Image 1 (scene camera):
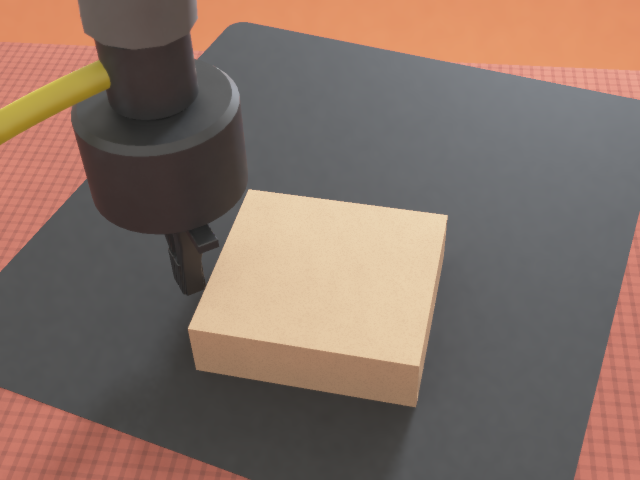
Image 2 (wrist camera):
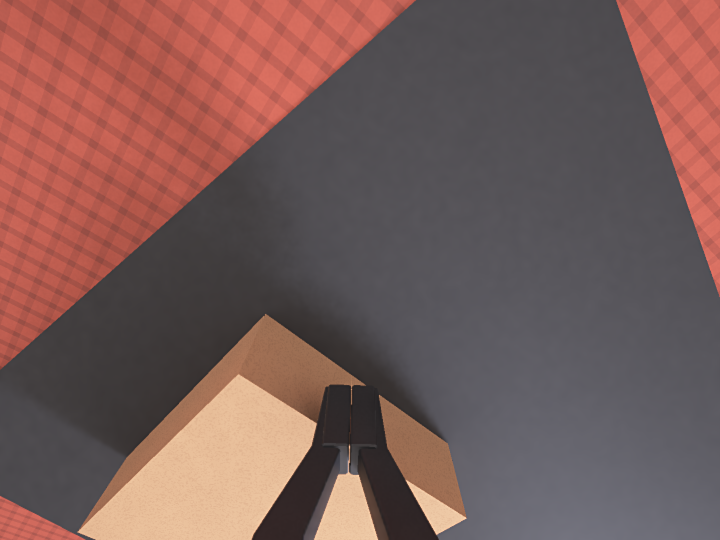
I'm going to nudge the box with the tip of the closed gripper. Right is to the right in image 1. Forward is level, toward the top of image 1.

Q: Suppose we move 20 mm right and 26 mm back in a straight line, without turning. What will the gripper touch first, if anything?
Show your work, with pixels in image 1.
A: Path of the gripper's tip: (189, 282) to (220, 314)
Height above the table: 32 mm to 32 mm
After 4 mm, a finger hits the box at (207, 284).
Answer: The box
